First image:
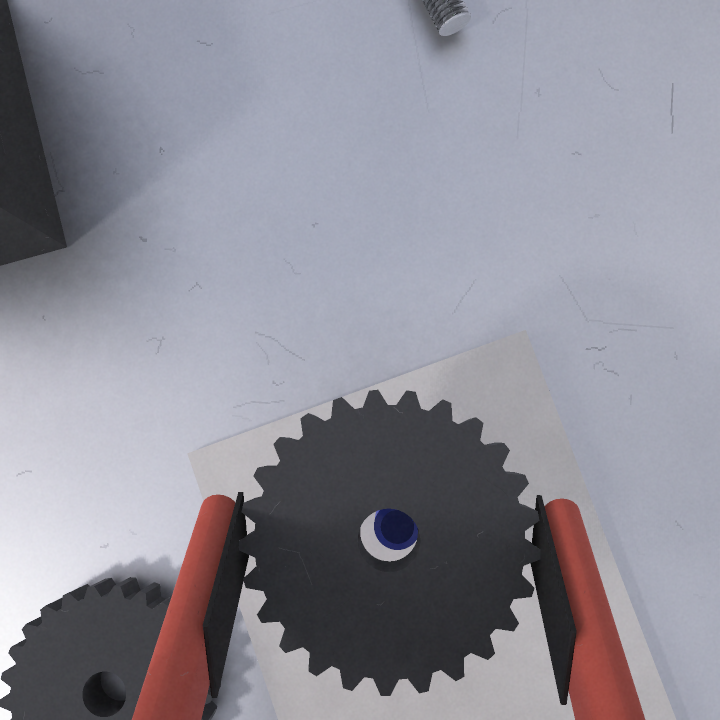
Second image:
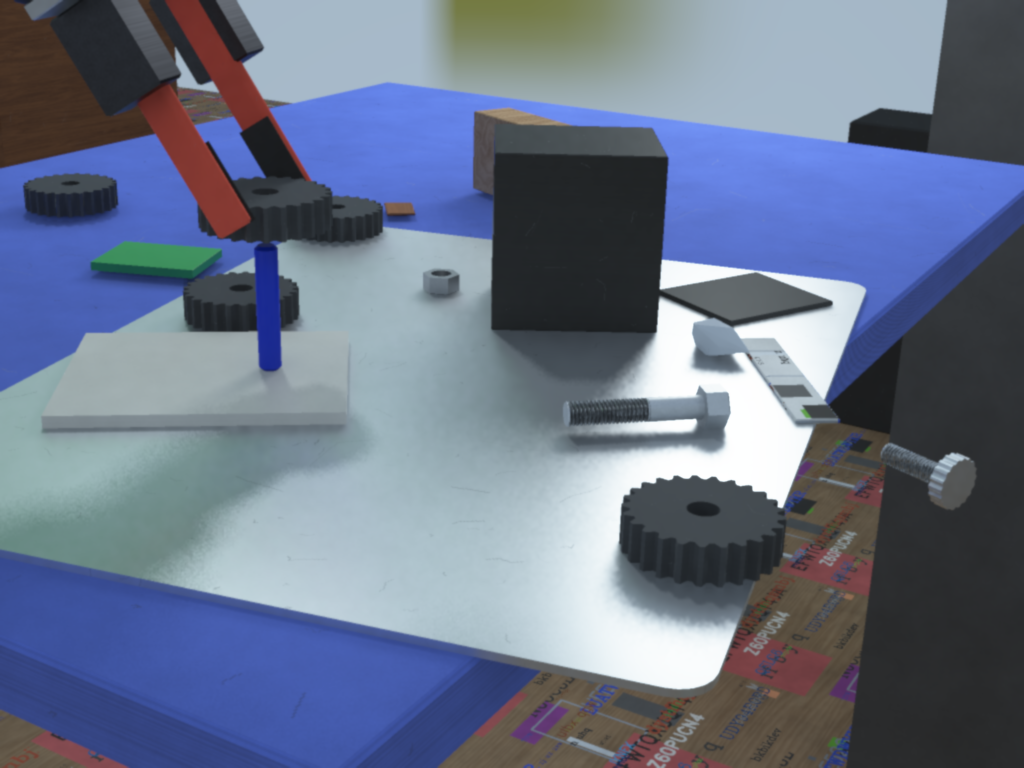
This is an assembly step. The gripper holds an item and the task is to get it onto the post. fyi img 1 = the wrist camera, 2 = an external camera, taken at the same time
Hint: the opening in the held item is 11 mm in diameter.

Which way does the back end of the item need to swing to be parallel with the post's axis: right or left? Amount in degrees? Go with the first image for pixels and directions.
0 deg
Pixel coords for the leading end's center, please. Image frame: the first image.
[389, 532]
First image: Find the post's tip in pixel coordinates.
[397, 526]
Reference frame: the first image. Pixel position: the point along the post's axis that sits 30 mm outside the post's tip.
[399, 544]
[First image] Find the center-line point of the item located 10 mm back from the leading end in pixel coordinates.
[389, 537]
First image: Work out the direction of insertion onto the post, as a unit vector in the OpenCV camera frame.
[0.03, 0.09, 1.00]
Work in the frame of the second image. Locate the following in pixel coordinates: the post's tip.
[265, 244]
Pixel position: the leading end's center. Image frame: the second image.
[266, 225]
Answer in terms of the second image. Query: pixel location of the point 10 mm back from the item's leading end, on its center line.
[265, 200]
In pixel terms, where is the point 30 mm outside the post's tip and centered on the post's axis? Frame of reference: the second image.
[263, 171]
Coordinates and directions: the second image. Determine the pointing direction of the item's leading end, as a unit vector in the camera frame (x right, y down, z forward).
[-0.03, 0.93, 0.36]
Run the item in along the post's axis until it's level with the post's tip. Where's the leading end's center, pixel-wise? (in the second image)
[266, 243]
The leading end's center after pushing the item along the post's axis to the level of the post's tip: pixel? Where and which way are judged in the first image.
[389, 528]
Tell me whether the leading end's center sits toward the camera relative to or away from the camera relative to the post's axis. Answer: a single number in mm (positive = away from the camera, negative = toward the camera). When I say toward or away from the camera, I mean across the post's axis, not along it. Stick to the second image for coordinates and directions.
+2
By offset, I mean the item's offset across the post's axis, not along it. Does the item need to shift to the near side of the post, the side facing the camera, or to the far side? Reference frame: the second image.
near
